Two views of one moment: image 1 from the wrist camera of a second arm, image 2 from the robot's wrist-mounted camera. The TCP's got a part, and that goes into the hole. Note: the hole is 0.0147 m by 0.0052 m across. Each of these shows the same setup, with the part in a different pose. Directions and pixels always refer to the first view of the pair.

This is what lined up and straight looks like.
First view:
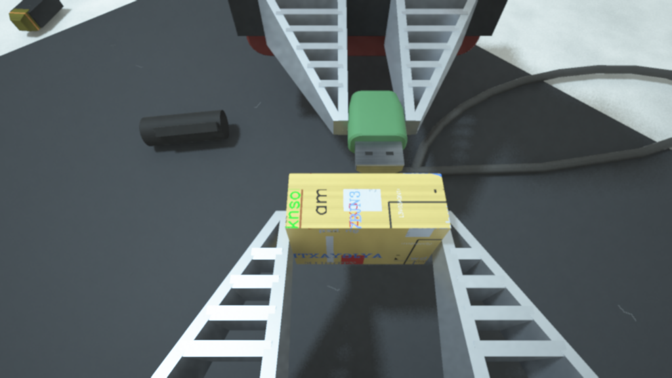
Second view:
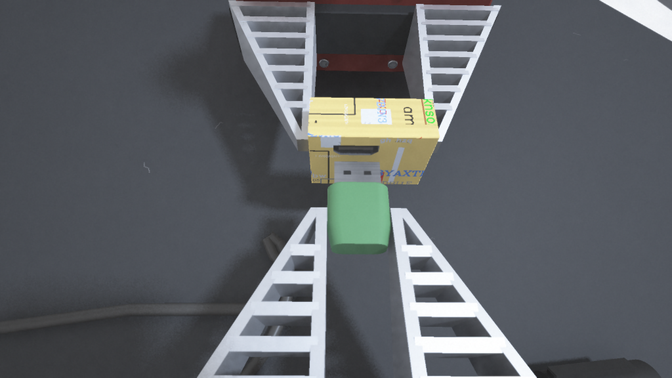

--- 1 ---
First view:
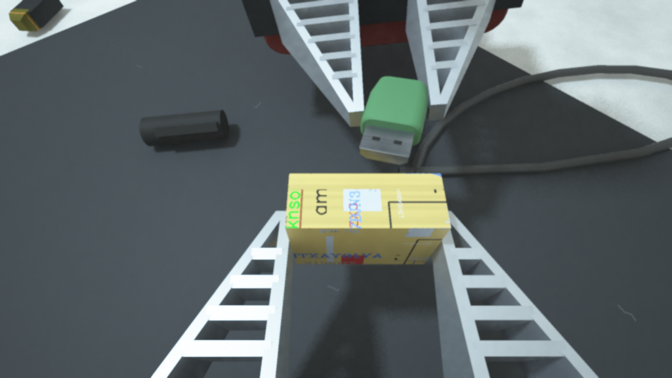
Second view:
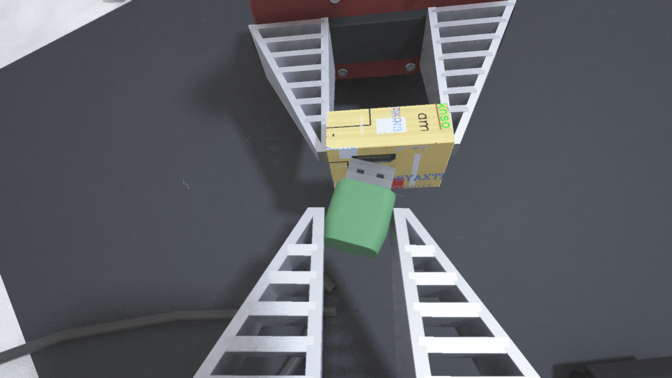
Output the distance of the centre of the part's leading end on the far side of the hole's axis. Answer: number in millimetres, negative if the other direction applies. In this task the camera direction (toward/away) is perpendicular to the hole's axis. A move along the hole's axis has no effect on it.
-5

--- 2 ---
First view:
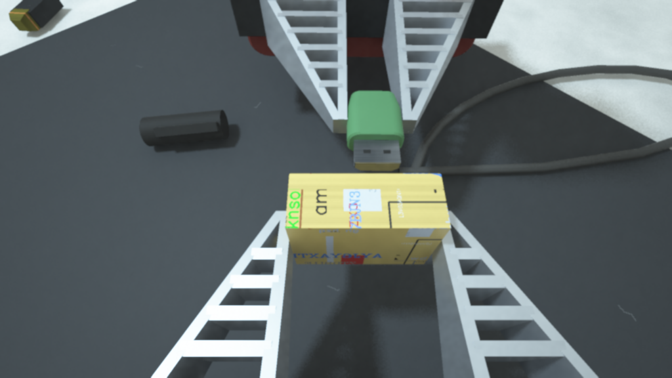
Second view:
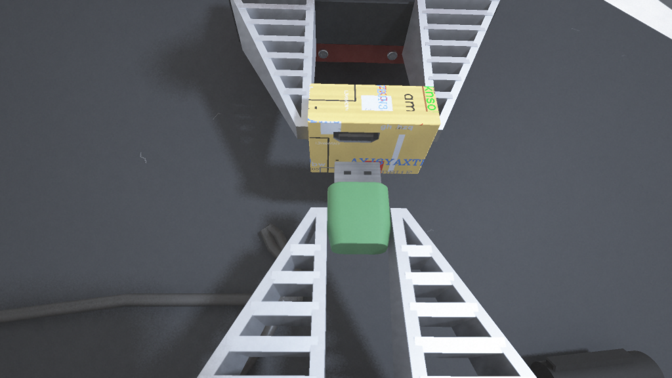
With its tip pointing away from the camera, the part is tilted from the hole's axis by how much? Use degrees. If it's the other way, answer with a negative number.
1
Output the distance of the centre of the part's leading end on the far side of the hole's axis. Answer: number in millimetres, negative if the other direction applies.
3

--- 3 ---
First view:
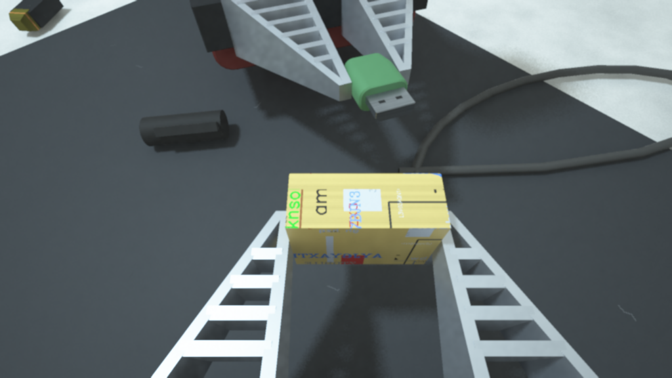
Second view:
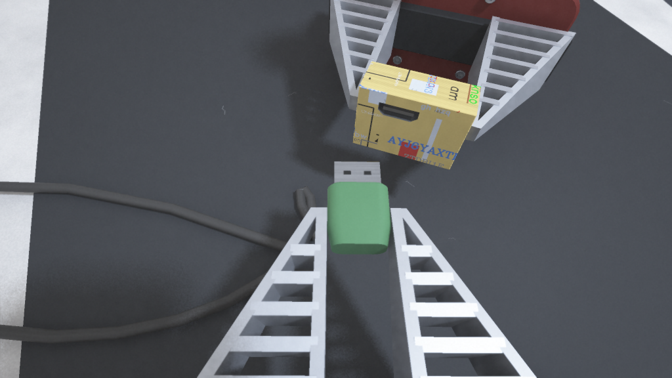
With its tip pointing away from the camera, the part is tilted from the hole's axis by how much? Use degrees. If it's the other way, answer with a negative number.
-2
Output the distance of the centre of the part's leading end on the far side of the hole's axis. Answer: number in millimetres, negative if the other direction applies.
2
